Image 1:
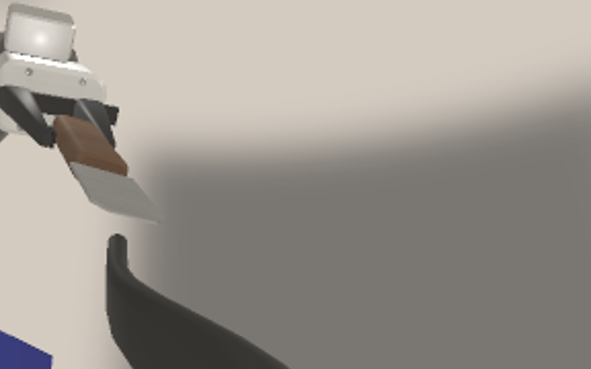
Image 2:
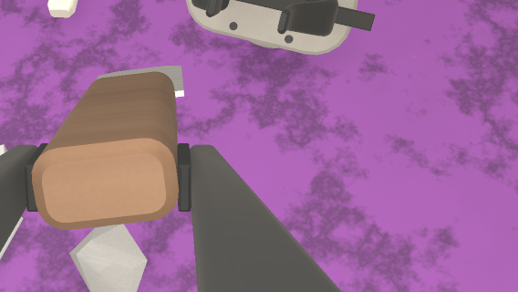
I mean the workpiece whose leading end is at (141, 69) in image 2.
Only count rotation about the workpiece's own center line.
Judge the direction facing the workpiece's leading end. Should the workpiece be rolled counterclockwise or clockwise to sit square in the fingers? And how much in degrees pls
7 deg counterclockwise
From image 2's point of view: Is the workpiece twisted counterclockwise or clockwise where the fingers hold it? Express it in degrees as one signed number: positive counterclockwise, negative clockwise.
7
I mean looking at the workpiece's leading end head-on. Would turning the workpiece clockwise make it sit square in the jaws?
no
